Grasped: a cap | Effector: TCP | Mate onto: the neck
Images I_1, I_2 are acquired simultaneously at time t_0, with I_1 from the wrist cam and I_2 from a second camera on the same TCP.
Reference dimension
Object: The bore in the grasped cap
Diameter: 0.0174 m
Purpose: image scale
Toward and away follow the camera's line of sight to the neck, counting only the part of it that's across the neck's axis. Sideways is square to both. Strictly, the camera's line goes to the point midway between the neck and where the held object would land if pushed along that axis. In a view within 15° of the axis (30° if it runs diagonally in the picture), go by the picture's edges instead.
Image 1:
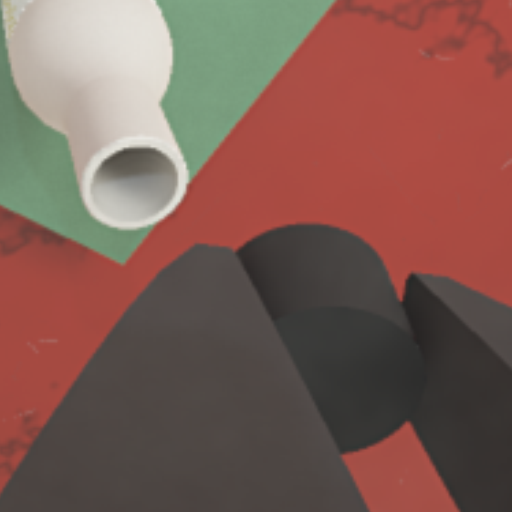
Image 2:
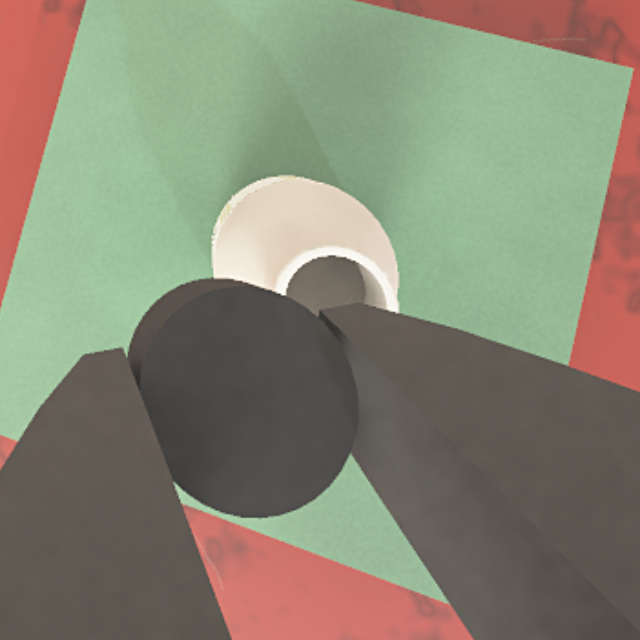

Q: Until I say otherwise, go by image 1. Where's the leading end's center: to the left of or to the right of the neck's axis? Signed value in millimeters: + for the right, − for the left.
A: 14.6
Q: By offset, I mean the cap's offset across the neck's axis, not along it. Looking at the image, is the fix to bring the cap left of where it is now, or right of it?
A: The fix is to bring it left.
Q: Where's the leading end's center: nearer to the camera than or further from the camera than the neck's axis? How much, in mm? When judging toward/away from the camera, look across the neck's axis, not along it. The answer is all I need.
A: 6.6 mm further
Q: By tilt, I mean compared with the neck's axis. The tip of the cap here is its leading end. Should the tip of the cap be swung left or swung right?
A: It should be swung left.
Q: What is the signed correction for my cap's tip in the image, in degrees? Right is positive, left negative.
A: -10°
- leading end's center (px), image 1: (301, 292)
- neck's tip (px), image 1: (134, 184)
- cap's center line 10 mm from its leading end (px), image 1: (319, 356)
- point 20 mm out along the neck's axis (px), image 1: (166, 280)
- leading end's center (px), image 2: (221, 376)
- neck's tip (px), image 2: (335, 305)
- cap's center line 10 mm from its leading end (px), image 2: (239, 392)
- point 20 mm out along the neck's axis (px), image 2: (359, 333)
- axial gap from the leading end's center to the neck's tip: 23.8 mm
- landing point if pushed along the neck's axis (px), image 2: (217, 337)
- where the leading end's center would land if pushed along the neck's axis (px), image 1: (241, 179)
